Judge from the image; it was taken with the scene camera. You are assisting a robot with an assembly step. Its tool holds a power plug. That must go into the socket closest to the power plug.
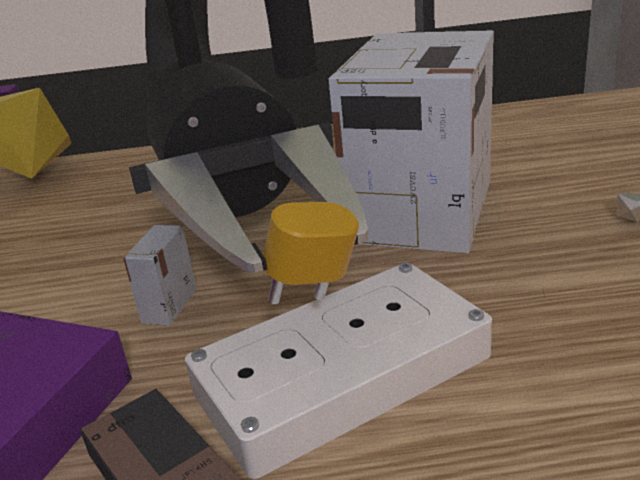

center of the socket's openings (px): (267, 363)

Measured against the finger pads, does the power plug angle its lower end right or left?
left
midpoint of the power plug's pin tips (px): (296, 299)
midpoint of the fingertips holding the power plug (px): (311, 252)
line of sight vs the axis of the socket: 52°
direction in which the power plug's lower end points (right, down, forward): [-0.20, 0.80, 0.56]

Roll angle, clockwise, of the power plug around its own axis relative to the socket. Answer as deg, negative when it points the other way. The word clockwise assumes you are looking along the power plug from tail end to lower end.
10

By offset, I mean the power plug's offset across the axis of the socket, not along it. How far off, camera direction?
6.7 mm too far from the camera.
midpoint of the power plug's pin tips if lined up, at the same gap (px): (258, 315)

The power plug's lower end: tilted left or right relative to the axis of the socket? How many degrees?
left, 16°

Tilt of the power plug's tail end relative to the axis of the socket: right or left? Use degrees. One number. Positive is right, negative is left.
16
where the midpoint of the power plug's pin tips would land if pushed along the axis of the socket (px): (303, 346)

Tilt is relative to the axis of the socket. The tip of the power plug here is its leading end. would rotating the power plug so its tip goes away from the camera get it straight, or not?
no
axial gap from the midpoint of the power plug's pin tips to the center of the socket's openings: 23.1 mm
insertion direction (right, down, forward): [0.10, 0.87, 0.48]
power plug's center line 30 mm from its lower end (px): (311, 236)

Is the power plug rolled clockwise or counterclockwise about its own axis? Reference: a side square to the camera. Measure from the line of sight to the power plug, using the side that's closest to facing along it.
counterclockwise
